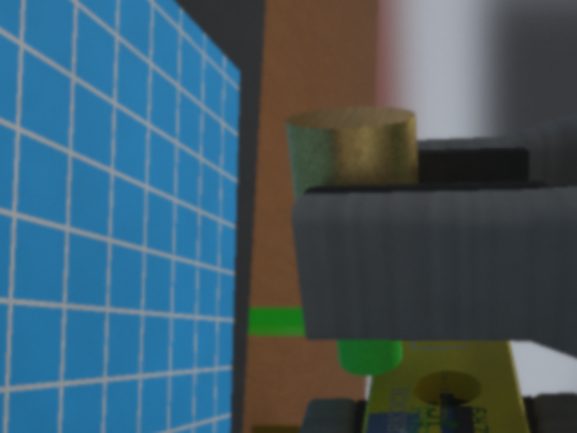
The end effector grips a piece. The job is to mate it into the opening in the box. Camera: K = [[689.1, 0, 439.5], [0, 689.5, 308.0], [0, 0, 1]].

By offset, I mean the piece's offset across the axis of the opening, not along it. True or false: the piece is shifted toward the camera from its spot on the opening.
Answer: False
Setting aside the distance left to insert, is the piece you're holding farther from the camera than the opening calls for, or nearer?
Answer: Farther
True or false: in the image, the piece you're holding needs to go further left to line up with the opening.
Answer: False
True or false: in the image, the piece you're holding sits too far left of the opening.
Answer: True
